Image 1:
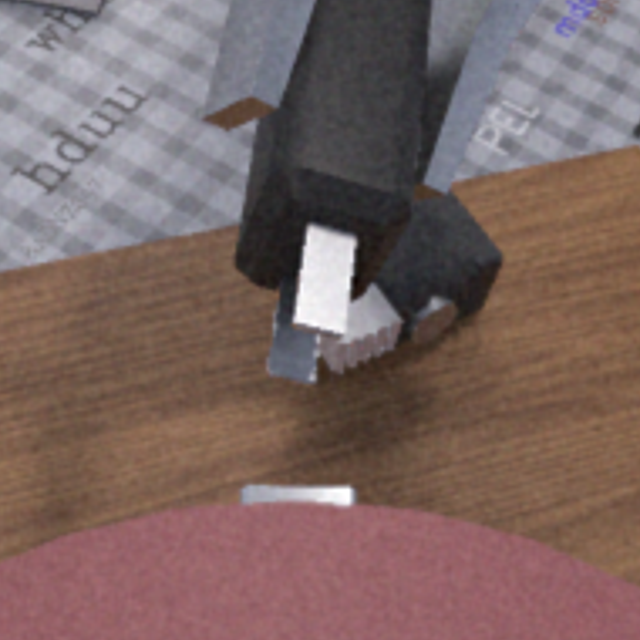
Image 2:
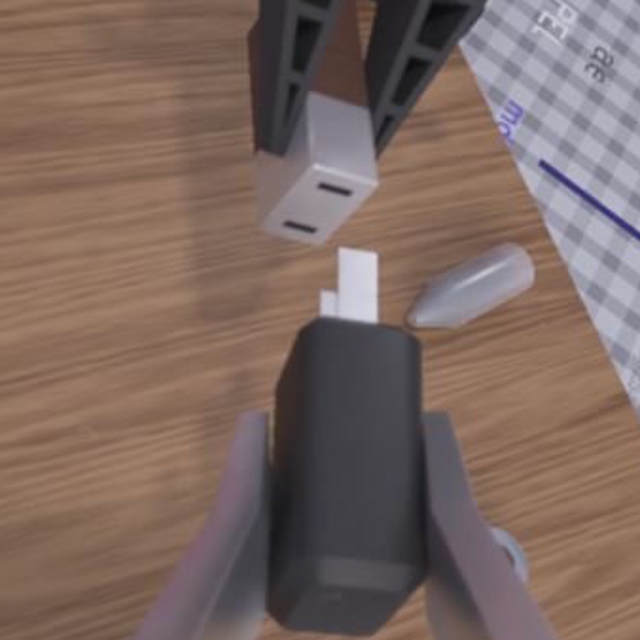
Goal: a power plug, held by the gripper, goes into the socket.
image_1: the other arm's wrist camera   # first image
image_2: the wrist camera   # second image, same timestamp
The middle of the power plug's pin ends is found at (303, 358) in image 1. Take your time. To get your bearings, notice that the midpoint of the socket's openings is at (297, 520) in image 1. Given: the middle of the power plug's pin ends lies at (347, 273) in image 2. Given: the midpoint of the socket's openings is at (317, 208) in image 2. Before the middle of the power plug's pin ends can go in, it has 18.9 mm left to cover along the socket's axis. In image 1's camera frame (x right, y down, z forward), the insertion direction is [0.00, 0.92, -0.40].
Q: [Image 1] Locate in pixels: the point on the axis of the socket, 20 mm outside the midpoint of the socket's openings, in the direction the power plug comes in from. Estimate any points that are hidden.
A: (298, 384)
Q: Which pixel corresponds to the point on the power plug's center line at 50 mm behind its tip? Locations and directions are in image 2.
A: (343, 555)
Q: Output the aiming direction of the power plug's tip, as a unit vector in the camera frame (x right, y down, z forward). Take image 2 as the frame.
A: [0.01, -0.85, 0.53]
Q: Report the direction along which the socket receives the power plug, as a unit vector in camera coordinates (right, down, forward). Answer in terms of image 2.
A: [-0.08, -0.87, 0.48]
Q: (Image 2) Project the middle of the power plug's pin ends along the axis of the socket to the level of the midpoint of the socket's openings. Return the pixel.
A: (338, 182)
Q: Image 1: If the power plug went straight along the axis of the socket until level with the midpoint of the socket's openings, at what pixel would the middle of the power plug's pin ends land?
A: (302, 492)
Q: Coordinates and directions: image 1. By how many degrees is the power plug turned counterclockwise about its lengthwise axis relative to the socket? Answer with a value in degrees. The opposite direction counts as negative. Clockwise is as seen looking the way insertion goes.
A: 16
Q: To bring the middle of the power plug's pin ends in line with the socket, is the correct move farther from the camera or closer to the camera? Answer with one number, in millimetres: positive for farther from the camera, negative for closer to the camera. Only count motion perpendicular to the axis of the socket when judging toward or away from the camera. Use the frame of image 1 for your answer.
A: 8.5
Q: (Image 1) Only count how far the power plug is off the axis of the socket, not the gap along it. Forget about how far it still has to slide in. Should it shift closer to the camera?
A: No
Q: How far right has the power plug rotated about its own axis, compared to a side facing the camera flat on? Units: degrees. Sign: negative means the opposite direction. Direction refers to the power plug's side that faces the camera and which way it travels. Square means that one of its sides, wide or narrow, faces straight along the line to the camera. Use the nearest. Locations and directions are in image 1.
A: 12
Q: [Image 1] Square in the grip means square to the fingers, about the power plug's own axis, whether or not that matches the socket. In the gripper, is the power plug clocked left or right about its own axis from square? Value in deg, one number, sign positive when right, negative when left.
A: -14
